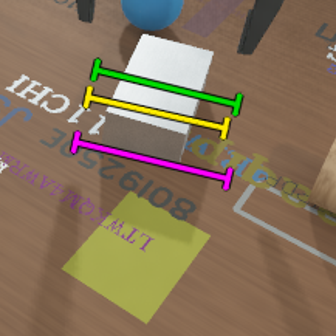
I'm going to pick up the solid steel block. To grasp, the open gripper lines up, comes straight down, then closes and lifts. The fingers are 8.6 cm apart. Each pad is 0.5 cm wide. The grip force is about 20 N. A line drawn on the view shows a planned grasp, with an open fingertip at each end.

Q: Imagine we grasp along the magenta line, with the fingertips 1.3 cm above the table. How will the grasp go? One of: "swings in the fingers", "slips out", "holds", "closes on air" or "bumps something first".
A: closes on air
